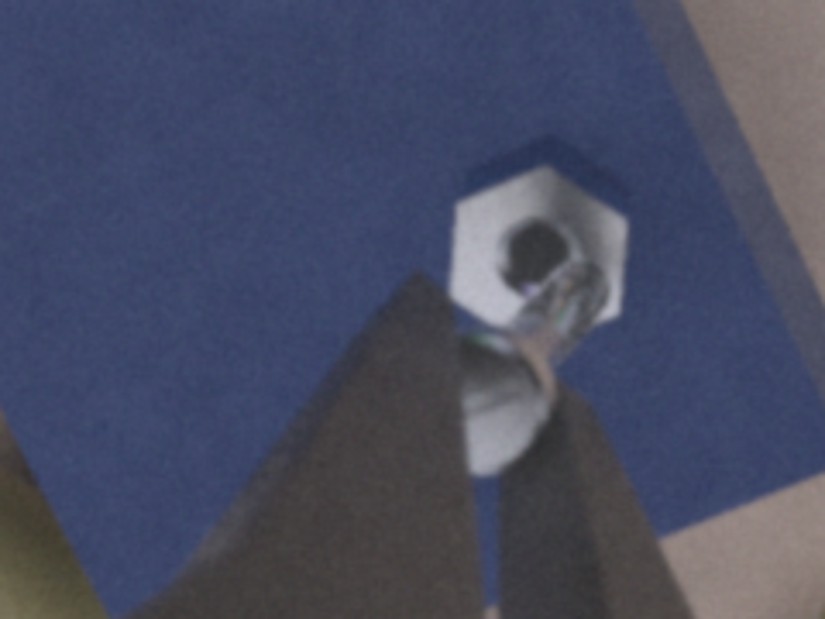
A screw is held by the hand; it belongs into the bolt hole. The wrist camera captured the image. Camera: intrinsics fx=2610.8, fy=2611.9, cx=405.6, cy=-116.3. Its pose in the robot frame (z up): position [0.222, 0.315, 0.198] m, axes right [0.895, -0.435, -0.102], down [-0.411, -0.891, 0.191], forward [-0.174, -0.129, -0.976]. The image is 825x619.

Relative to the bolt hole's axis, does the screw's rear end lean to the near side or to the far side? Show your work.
Tip at (582, 289)
20 mm back along its center line: (515, 361)
If it were straight, that would be at (569, 410)
The difference has a component of 37.1 px to the near side
At about 16.65 px/mm, that's 37.1 / 16.65 = 2.2 mm
Its rear end leans asin(2.2 / 20) = 6° that way, so its tip points to the far side
Answer: near side

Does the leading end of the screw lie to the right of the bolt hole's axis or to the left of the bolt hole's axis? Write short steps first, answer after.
Tip at (582, 289), bolt hole at (538, 258)
Gap along the axis ≈ 1.5 mm
Pushed straight in, it lands at (583, 281)
Its miss has a component of 47.4 px right
Scale that way ≈ 15.53 px/mm
Offset = 47.4 / 15.53 = 3.1 mm
Answer: right

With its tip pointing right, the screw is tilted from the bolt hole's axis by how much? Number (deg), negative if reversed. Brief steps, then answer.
Tip at (582, 289)
20 mm back along its center line: (515, 361)
If it were straight, that would be at (569, 410)
The difference has a component of 60.1 px left
At about 17.72 px/mm, that's 60.1 / 17.72 = 3.4 mm
Its rear end leans asin(3.4 / 20) = 10° that way, so its tip points right
Answer: 10

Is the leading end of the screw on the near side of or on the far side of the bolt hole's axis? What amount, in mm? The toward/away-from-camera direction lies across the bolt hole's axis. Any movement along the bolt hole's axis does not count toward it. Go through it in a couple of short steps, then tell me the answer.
Tip at (582, 289), bolt hole at (538, 258)
Gap along the axis ≈ 1.5 mm
Pushed straight in, it lands at (583, 281)
Its miss has a component of 15.5 px to the far side
Scale that way ≈ 14.73 px/mm
Offset = 15.5 / 14.73 = 1.1 mm
Answer: far side, 1.1 mm

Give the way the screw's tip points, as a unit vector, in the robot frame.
[0.08, -0.18, -0.98]

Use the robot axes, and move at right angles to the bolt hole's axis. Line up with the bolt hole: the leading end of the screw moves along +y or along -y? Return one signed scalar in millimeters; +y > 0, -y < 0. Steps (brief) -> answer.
Move right ≈ -3.1 mm, along [0.84, -0.54, 0.00]
Move to the far side ≈ -1.1 mm, along [-0.54, -0.84, 0.00]
y: -3.1 × -0.54 + -1.1 × -0.84 = 2.6 mm
Answer: 2.6

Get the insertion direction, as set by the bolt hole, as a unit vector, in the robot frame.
[0.00, 0.00, -1.00]

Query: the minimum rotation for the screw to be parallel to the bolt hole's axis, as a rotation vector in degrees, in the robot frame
[11, 5, 0]
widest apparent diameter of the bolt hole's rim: 66 px
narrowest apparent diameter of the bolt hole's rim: 62 px
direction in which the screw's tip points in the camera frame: [0.26, -0.06, 0.97]
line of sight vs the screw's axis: 16 degrees
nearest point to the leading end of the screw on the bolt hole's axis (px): (536, 266)
